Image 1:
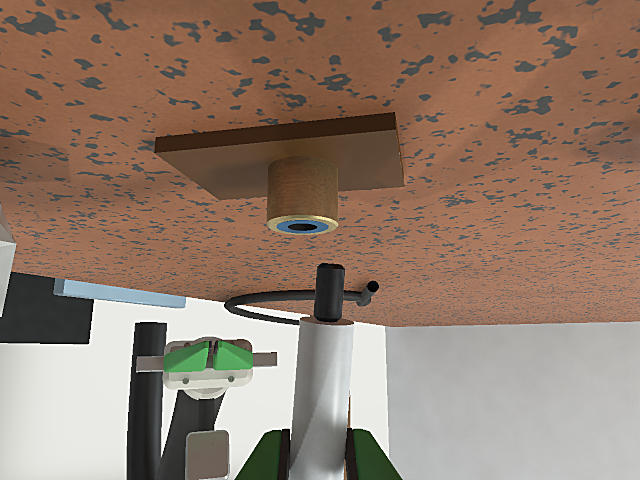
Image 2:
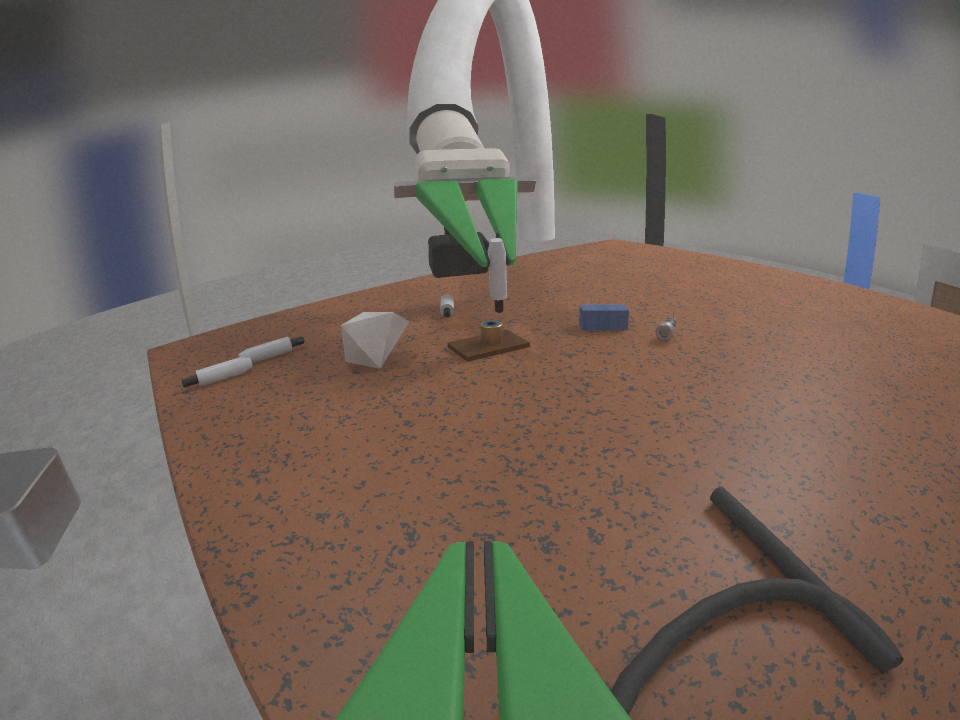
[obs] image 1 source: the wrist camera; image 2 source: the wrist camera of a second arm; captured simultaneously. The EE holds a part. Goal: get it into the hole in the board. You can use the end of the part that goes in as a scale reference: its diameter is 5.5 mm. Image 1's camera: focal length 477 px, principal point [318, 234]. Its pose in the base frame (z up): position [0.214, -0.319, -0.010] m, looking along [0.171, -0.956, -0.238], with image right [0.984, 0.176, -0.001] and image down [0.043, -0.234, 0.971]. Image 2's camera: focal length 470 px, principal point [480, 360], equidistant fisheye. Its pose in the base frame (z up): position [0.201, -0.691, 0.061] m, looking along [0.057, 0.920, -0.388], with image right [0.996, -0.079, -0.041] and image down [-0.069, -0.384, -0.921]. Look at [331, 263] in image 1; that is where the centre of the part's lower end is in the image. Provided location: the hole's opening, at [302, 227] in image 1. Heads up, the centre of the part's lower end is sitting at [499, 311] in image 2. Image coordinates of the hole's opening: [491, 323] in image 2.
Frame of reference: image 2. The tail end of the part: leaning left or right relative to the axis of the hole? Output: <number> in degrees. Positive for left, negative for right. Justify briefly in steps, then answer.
Tip at [499, 311]
30 mm back along its center line: [497, 268]
If it were straight, that would be at [497, 265]
The difference has a component of 0.7 px left
At about 1.65 px/mm, that's 0.7 / 1.65 = 0.4 mm
Its tail end leans asin(0.4 / 30) = 1° that way, so its tip points right
Answer: 1
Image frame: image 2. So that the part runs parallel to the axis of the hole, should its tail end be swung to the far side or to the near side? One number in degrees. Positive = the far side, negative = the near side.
13
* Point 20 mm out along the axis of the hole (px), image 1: [301, 330]
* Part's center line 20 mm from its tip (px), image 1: [323, 367]
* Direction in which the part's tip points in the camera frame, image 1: [0.07, -1.00, 0.03]
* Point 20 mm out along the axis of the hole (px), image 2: [490, 293]
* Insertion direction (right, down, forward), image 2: [0.04, 0.92, 0.39]
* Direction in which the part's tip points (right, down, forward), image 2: [0.06, 0.81, 0.58]
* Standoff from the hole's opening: 7.4 mm
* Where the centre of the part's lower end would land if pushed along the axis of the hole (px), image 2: [499, 322]
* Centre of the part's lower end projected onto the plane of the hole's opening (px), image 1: [331, 227]
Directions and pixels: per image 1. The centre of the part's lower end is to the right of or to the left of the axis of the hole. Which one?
Right
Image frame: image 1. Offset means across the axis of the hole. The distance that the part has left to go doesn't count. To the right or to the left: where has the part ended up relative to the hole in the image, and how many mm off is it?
To the right, 5.7 mm
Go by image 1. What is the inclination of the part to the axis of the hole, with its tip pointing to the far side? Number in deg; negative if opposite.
-12
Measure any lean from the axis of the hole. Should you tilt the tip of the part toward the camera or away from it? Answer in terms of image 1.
away
